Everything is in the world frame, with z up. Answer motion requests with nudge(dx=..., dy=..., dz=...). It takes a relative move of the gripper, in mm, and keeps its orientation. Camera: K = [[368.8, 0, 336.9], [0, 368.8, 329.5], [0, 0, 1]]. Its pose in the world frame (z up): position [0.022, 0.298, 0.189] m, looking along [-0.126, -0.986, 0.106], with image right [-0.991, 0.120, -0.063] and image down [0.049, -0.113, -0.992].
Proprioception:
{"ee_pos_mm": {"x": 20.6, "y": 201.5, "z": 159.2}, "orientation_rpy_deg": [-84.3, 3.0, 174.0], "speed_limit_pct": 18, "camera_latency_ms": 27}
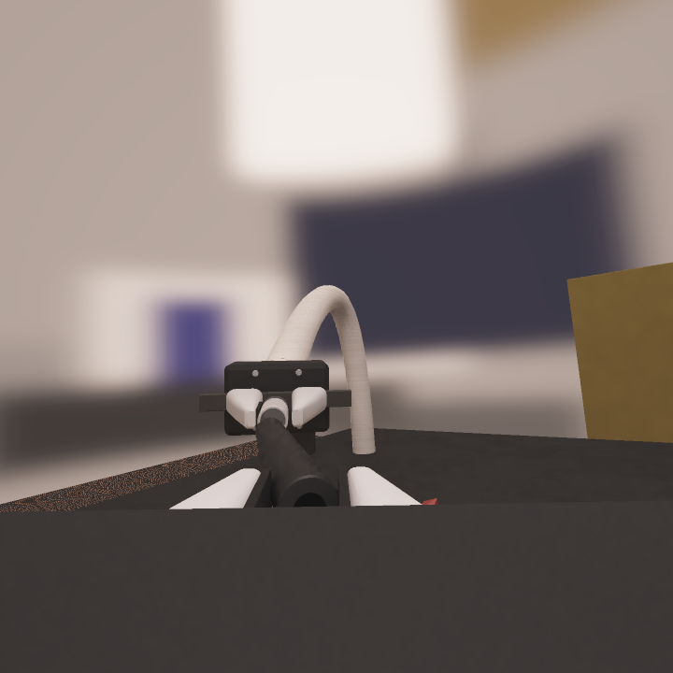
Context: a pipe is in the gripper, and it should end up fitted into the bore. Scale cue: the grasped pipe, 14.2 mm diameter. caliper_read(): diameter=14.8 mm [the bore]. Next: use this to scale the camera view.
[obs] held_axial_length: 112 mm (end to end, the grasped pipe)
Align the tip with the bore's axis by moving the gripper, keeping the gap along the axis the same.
nudge(dx=0.0, dy=-0.2, dz=-1.6)
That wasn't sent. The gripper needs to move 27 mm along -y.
nudge(dx=0.0, dy=-27.0, dz=0.0)
